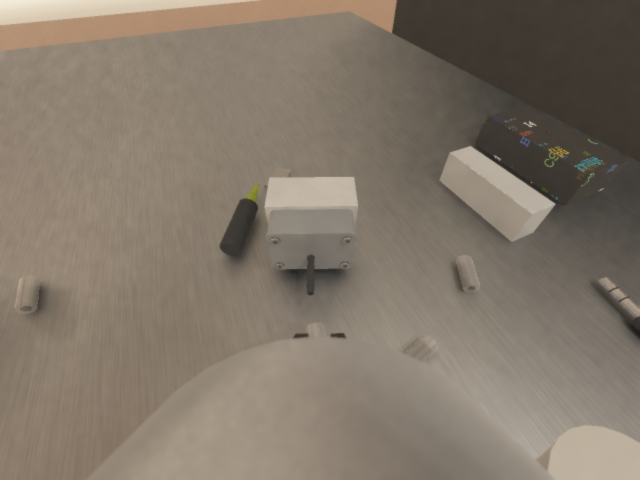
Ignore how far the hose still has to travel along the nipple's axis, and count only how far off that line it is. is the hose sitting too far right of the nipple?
yes
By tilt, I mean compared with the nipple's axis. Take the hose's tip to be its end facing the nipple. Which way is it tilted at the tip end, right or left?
left
